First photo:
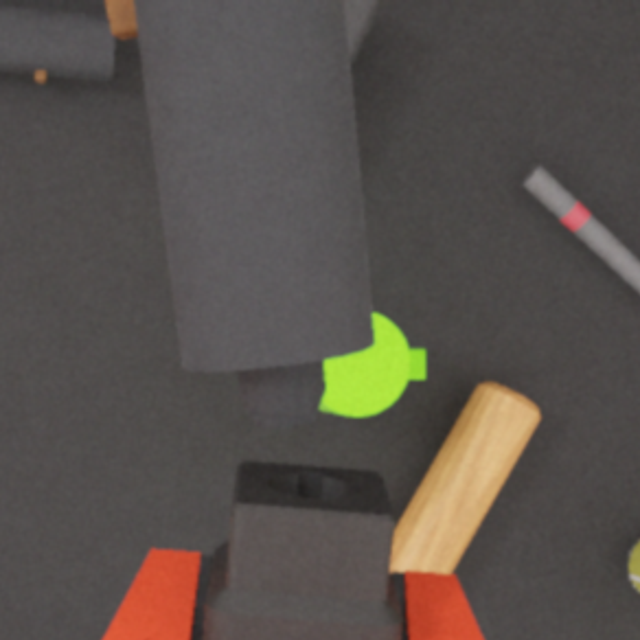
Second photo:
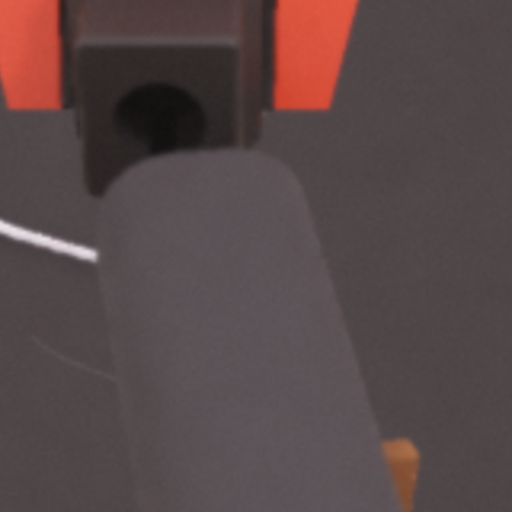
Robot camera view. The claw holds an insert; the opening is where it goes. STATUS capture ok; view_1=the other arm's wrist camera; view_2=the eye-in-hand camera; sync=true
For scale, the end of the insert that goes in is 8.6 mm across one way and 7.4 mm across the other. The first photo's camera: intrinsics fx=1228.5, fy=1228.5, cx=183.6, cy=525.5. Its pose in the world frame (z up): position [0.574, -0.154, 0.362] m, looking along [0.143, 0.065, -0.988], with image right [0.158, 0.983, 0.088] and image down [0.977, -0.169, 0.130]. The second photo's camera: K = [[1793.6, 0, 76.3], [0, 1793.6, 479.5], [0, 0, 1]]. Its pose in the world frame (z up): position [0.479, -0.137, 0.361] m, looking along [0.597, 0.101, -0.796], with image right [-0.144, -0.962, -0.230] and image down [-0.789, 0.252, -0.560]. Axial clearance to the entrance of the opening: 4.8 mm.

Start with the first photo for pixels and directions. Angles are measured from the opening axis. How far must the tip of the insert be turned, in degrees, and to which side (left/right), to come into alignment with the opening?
11 degrees, left
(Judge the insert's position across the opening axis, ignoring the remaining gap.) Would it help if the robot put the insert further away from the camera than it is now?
No
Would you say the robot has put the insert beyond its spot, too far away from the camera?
Yes
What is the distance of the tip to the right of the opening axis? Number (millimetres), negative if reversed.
-2.7
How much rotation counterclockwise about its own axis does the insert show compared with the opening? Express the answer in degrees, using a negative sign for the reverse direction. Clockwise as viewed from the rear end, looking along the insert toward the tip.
-3
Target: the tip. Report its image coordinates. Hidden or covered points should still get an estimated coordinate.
[286, 421]
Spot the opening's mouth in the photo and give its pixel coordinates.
[311, 486]
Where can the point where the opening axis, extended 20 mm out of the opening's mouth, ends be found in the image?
[335, 245]
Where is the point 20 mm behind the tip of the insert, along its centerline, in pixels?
[259, 182]
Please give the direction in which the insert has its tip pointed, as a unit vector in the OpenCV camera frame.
[0.13, 0.95, 0.28]
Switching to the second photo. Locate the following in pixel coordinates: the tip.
[188, 187]
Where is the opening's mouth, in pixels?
[159, 123]
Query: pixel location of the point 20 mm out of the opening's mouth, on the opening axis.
[141, 282]
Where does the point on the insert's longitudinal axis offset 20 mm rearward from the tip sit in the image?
[227, 351]
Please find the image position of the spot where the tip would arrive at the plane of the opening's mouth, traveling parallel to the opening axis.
[191, 151]
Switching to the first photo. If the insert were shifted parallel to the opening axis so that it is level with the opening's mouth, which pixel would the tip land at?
[281, 475]
